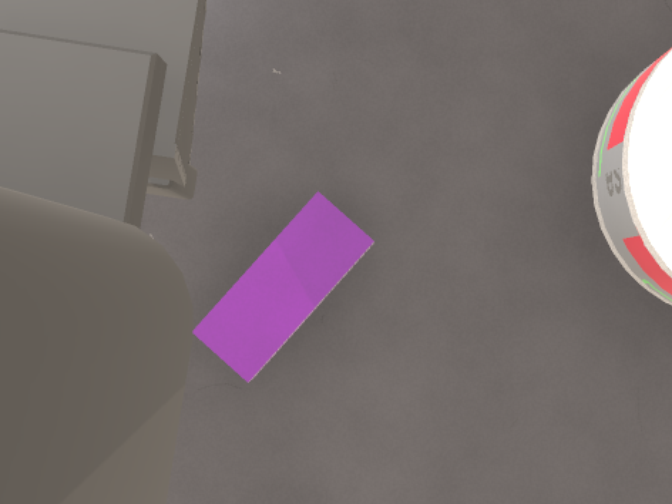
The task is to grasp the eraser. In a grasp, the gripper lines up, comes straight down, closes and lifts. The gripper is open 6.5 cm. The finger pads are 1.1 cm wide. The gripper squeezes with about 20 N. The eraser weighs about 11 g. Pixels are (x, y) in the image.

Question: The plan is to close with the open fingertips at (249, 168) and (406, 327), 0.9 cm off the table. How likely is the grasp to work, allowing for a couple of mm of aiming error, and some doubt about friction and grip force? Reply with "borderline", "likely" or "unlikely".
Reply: borderline
